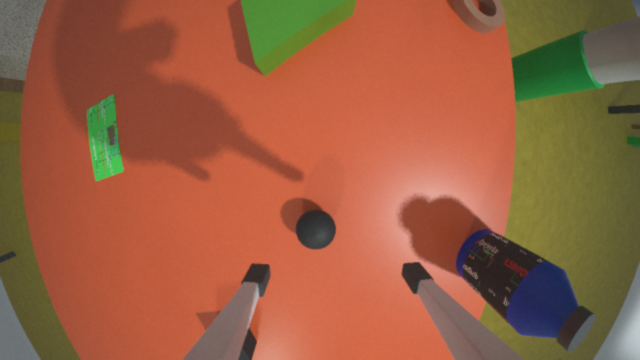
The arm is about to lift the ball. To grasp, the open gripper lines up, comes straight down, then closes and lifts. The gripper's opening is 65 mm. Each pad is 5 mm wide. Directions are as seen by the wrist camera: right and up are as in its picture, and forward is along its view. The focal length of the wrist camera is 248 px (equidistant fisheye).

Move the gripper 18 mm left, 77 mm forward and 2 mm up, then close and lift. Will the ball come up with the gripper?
Yes

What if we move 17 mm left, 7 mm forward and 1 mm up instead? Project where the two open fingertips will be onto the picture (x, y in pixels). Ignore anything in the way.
(241, 262) and (366, 265)

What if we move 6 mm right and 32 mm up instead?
(280, 206) and (415, 206)
